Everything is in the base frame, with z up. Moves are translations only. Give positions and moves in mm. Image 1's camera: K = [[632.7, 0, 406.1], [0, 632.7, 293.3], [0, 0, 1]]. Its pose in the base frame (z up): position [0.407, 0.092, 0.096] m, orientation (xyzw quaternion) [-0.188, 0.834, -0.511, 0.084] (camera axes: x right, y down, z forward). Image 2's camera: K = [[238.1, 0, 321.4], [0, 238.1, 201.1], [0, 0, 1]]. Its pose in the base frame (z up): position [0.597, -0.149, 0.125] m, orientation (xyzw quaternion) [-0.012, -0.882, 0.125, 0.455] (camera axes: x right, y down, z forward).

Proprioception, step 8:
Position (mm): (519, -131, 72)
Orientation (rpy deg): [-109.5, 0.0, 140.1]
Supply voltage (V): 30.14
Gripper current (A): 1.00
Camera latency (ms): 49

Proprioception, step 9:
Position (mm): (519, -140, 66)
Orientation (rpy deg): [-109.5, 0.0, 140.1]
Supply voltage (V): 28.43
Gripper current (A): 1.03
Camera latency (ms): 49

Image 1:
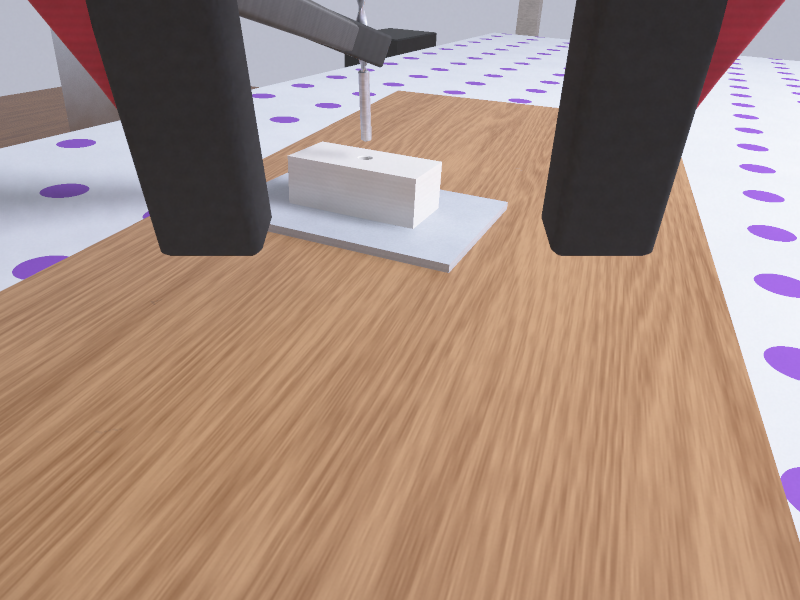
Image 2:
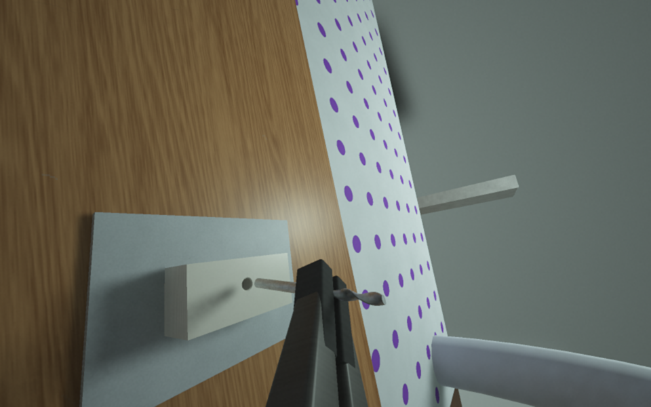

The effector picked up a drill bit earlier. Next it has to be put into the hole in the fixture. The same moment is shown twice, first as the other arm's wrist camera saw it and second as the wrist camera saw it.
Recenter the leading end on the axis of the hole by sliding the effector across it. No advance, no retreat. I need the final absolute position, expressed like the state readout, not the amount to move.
(519, -140, 66)
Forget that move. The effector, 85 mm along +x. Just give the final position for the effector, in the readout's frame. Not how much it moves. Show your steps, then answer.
Now at (519, -140, 66)
Move by (85, 0, 0)
x: 519 + 85 = 604
y: -140 + 0 = -140
z: 66 + 0 = 66
So: (604, -140, 66)
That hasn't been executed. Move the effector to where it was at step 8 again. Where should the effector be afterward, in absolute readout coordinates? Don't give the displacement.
(519, -131, 72)
